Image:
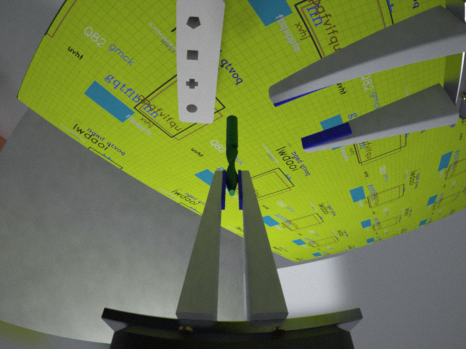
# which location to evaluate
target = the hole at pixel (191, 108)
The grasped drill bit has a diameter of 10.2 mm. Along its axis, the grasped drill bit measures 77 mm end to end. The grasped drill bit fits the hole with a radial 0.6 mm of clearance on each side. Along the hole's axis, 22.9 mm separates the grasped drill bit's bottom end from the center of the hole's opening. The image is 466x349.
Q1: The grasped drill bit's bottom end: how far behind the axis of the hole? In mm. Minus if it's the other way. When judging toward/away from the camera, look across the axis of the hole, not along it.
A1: -12
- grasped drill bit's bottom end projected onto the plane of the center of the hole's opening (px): [232, 103]

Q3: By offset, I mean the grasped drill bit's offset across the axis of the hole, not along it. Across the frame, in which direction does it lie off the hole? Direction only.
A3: right

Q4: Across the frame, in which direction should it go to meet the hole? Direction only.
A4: left

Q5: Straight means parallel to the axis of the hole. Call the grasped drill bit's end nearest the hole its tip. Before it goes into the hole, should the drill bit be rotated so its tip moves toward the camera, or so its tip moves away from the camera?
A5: It should be rotated so its tip moves away from the camera.

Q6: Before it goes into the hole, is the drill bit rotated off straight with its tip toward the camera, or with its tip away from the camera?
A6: It's rotated with its tip toward the camera.
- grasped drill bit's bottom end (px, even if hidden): [232, 118]
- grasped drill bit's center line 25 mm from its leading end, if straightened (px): [232, 137]
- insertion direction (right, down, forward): [0.00, -0.82, 0.58]
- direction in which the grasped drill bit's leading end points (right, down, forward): [0.00, -0.84, 0.54]
